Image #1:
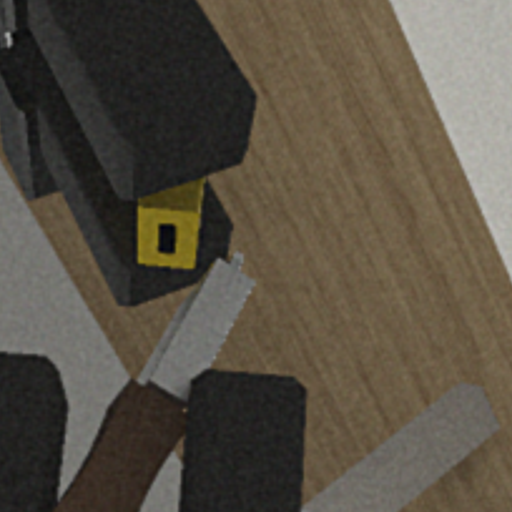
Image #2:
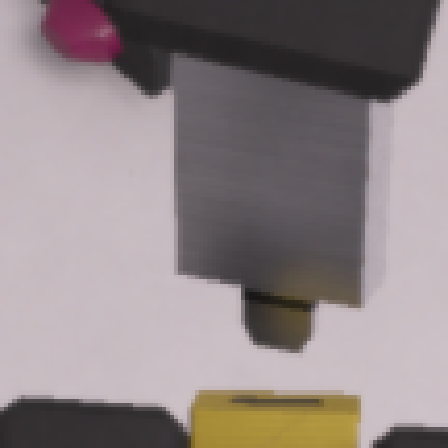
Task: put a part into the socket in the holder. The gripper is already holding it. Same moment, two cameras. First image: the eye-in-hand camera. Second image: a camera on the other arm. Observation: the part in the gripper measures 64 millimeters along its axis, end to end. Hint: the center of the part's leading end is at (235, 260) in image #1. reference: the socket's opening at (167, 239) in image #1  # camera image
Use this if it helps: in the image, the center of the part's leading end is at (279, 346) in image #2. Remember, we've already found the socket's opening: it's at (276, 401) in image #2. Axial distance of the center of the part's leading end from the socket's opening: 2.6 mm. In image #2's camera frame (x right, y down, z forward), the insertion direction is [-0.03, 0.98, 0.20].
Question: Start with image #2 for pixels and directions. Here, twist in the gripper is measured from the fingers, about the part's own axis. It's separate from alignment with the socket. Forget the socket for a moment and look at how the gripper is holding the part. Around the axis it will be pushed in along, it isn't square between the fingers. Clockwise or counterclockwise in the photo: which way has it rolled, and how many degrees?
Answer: clockwise, 18 degrees
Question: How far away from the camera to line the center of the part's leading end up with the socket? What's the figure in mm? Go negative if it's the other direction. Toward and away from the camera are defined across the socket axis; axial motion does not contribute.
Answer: -9.3
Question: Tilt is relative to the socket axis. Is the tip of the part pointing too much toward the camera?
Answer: No
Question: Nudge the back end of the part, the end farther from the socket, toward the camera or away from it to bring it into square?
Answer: Away from it
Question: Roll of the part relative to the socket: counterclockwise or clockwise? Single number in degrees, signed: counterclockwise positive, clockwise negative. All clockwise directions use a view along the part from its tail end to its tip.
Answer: -18
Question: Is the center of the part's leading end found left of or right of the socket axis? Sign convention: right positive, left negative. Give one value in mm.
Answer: 0.1
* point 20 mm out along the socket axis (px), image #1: (150, 366)
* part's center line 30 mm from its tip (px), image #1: (133, 442)
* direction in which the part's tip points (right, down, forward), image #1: [0.45, -0.79, 0.42]
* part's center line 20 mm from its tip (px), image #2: (283, 104)
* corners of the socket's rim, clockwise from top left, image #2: (231, 396), (323, 399), (322, 406), (229, 403)
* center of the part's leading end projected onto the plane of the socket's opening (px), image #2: (278, 379)
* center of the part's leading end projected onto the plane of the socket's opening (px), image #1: (236, 244)
